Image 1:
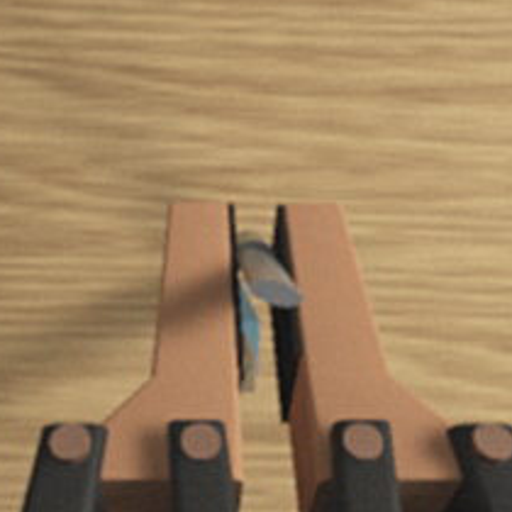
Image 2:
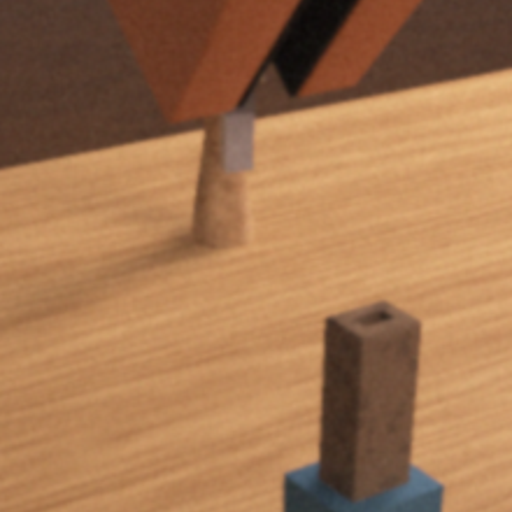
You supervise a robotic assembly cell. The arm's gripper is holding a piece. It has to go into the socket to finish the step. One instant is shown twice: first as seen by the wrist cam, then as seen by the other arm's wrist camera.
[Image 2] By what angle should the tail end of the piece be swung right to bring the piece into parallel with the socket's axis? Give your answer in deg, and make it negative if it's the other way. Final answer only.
-0.2
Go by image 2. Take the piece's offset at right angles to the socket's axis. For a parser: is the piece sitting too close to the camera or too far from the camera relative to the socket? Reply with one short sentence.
It is too far from the camera.
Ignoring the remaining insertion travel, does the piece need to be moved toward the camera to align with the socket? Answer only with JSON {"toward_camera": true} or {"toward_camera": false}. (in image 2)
{"toward_camera": true}
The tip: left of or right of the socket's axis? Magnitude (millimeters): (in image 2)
Left, 17 mm
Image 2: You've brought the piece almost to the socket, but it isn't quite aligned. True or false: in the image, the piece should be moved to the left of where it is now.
False
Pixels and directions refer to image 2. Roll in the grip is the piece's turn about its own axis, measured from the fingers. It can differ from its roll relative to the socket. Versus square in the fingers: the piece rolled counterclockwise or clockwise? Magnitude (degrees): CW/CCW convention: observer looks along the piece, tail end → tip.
Can't tell exactly from this view: somewhere between 40.0° clockwise and 8.0° clockwise. I'd look again from closer, or from another side.
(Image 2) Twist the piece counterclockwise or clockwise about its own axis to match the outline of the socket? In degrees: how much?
Unclear from this view: somewhere between 2.0° counterclockwise and 34.0° counterclockwise. A closer look or another angle would help.
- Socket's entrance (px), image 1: (234, 376)
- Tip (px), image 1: (242, 238)
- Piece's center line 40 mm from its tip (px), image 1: (267, 279)
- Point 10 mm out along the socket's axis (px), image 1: (238, 392)
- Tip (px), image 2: (237, 168)
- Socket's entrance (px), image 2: (373, 317)
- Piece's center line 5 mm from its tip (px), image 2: (237, 129)
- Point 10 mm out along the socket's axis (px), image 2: (378, 234)
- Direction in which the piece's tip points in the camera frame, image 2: [-0.01, 0.83, 0.56]
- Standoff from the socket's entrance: 8 mm
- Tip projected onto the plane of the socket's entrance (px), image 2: (236, 233)
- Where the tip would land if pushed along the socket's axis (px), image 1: (239, 232)
